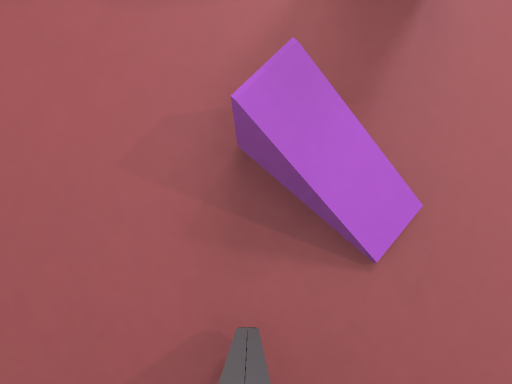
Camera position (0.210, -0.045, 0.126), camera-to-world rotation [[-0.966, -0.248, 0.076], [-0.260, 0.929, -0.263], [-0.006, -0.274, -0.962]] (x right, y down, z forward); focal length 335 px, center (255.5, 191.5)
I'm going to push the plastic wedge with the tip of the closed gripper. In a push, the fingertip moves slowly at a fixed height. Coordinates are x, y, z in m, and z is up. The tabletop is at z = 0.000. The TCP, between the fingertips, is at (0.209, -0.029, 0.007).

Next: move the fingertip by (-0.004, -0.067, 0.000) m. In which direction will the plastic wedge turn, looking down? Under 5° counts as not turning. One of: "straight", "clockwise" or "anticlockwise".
straight
